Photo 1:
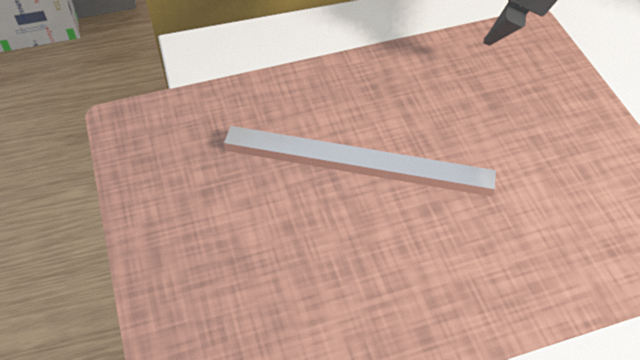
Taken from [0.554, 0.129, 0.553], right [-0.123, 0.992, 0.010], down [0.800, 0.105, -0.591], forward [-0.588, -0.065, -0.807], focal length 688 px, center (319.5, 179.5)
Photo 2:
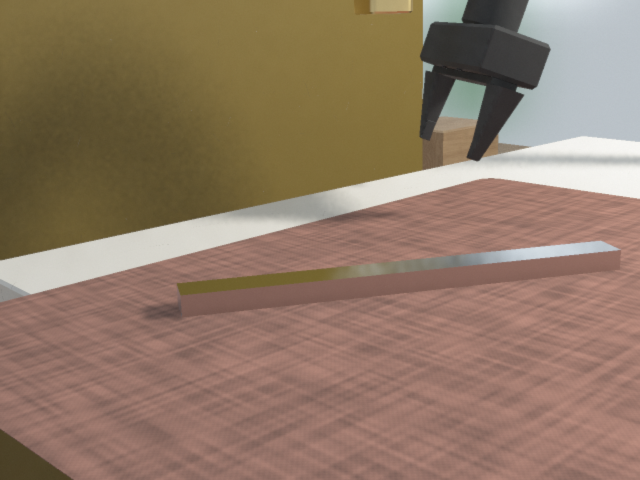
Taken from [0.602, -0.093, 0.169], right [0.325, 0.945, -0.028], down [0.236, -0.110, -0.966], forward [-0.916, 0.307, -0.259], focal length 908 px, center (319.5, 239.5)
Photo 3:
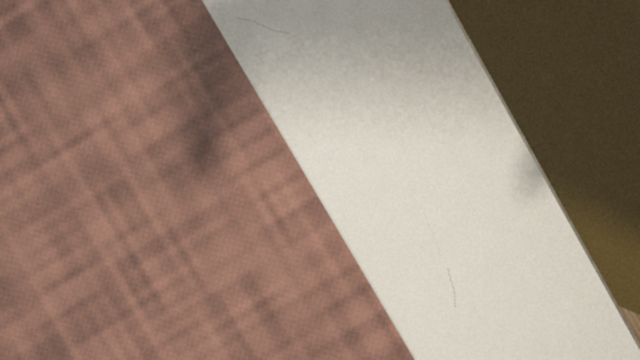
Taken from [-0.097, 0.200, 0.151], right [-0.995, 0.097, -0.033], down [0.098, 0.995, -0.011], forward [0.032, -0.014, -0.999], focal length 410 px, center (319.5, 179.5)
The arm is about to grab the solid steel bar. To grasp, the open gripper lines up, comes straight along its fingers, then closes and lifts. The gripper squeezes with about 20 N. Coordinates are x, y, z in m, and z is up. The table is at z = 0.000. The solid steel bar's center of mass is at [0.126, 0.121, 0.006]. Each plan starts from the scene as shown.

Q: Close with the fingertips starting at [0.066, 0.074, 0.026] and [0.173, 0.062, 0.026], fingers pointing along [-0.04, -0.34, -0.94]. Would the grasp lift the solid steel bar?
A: No.

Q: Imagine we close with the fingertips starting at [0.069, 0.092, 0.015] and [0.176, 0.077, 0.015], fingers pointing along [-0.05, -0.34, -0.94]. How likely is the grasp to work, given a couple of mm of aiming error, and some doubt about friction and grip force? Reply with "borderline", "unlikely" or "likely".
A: unlikely

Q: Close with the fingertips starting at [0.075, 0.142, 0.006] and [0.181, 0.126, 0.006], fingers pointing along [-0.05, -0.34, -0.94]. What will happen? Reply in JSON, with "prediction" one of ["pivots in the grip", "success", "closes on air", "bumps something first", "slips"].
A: {"prediction": "success"}

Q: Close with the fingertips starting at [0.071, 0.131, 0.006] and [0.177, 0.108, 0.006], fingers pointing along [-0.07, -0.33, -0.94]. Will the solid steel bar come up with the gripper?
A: Yes

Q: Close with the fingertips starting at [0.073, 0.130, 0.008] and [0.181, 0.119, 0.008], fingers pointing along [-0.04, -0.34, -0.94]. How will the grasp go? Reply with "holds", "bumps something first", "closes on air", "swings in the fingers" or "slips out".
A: holds

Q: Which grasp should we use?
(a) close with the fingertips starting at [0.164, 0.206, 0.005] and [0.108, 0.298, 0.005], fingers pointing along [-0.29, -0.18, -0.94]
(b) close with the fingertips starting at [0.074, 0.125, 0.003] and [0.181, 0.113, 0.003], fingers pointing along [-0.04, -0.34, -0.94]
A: (b)
